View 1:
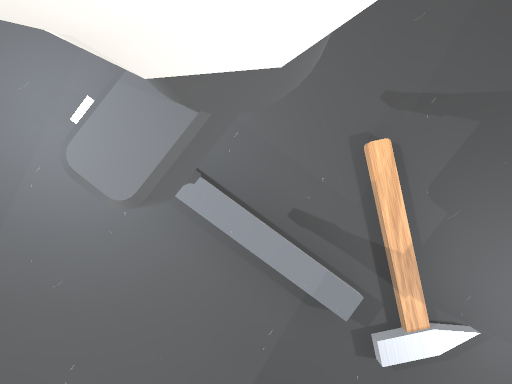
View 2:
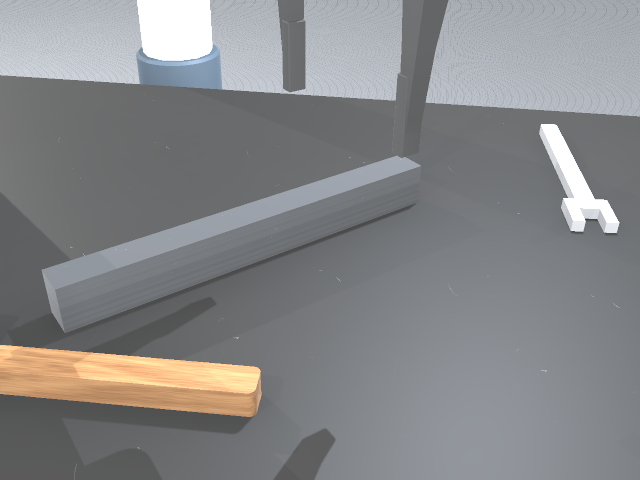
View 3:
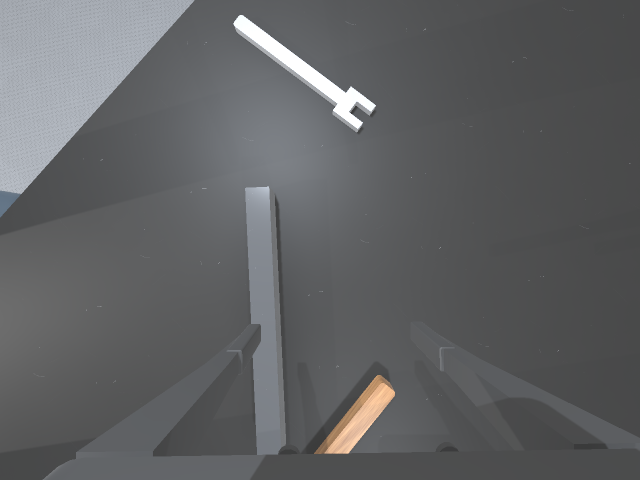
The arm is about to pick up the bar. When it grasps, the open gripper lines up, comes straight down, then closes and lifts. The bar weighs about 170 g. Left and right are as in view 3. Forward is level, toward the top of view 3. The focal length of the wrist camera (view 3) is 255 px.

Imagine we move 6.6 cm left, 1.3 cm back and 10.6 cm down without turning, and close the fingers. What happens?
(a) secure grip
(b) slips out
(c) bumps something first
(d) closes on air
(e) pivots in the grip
a

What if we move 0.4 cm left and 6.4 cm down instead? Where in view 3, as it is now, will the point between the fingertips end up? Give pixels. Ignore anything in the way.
(326, 306)

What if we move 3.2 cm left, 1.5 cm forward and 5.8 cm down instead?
(293, 291)

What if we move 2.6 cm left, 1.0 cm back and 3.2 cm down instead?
(298, 329)

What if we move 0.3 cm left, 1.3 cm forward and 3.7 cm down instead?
(328, 298)

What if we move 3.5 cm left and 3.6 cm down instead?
(287, 315)

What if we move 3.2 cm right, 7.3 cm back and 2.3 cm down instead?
(377, 421)

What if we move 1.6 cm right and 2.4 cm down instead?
(355, 320)

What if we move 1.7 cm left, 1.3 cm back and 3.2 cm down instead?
(311, 334)
